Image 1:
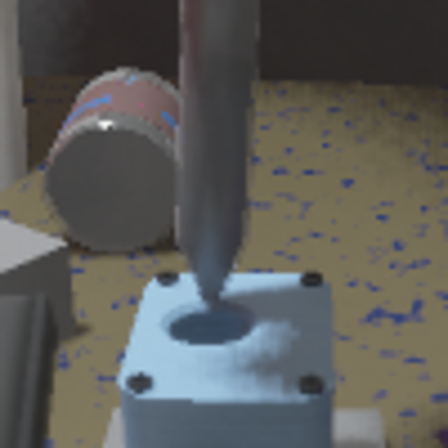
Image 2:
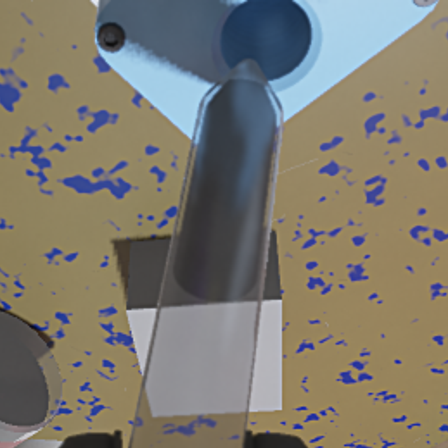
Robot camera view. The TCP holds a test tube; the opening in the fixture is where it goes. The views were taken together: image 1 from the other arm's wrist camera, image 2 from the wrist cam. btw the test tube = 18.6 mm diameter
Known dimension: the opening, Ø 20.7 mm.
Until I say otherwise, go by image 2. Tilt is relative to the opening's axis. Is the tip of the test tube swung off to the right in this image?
Yes.
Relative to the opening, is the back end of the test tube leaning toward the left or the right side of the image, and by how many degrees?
Toward the left side, 8 degrees
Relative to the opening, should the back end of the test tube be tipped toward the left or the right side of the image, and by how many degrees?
Toward the right side, 8 degrees
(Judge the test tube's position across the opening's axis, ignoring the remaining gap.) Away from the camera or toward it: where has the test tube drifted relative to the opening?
Away from it
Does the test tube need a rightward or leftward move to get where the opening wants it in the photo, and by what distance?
Rightward, 4.4 mm
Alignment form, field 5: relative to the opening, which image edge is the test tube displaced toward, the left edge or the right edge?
Left edge
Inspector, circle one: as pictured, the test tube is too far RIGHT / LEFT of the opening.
Left
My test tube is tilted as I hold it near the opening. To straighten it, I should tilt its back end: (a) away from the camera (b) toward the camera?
b
